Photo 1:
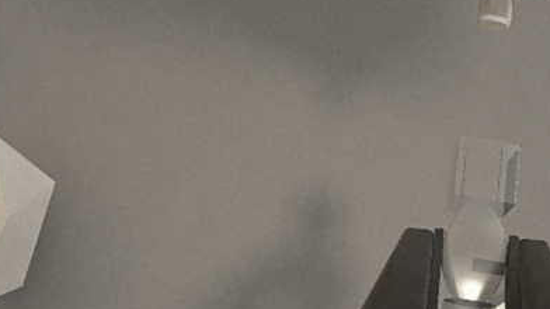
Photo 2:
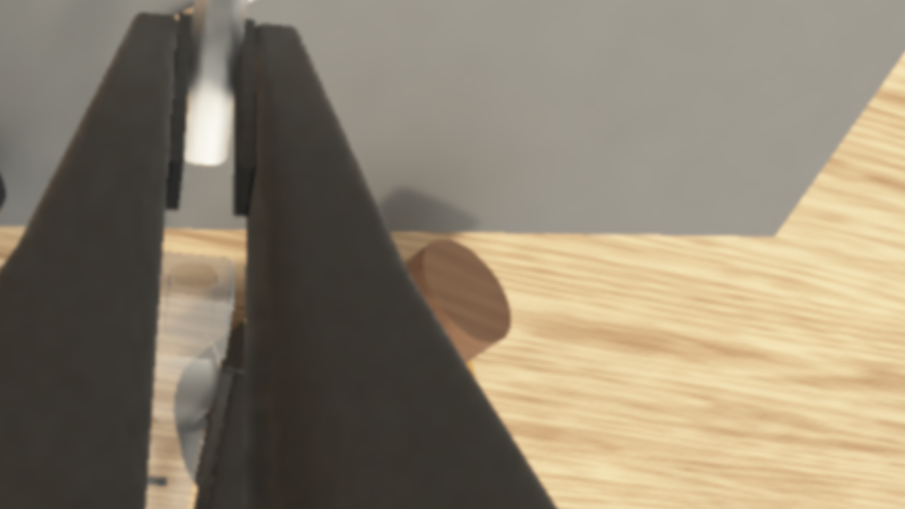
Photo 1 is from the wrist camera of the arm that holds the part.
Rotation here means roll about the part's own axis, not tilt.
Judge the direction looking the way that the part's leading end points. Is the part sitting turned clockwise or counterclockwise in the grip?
clockwise
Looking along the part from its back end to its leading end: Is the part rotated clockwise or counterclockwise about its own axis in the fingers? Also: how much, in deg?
10° clockwise
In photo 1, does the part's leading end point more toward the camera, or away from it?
away
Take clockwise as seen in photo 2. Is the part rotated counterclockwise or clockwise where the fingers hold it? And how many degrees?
10° counterclockwise
